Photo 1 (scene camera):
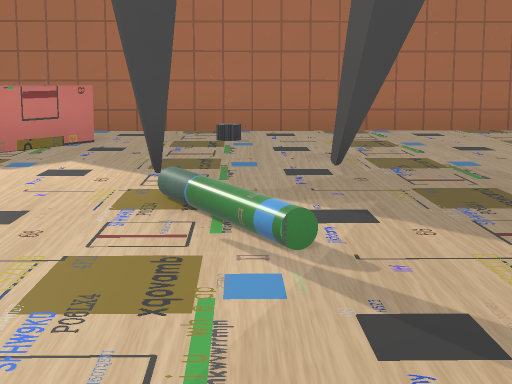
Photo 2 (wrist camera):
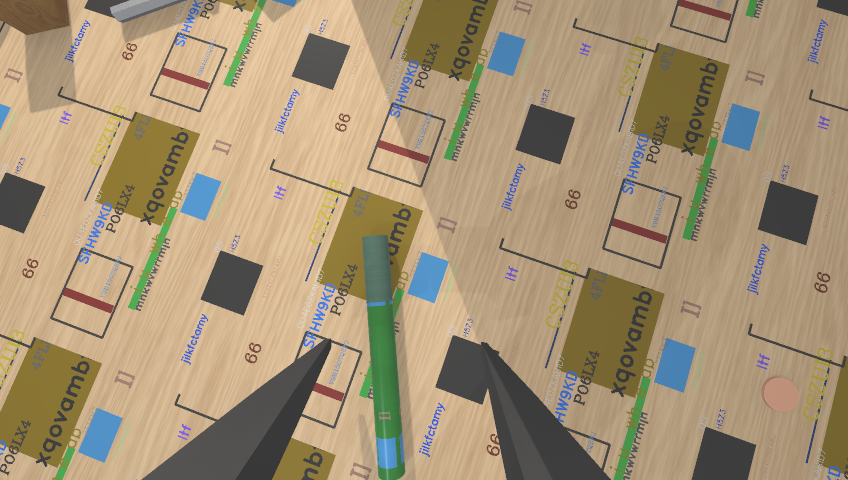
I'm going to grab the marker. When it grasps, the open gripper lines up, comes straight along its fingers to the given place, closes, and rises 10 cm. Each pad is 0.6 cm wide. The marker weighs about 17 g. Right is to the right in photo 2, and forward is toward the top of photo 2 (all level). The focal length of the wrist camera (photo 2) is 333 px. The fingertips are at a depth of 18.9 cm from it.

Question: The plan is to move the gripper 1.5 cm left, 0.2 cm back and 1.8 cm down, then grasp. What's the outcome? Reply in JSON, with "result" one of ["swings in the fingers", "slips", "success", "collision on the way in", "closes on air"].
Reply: {"result": "success"}

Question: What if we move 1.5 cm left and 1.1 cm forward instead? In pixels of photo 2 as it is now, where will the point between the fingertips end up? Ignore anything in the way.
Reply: [379, 325]

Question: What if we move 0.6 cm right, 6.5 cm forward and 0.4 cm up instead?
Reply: [415, 229]

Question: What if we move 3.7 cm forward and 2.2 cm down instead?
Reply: [408, 277]

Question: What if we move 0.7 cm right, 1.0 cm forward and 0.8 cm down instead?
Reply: [419, 324]

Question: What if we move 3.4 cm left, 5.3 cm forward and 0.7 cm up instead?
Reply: [345, 250]

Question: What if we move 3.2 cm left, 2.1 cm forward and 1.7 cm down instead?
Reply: [357, 303]
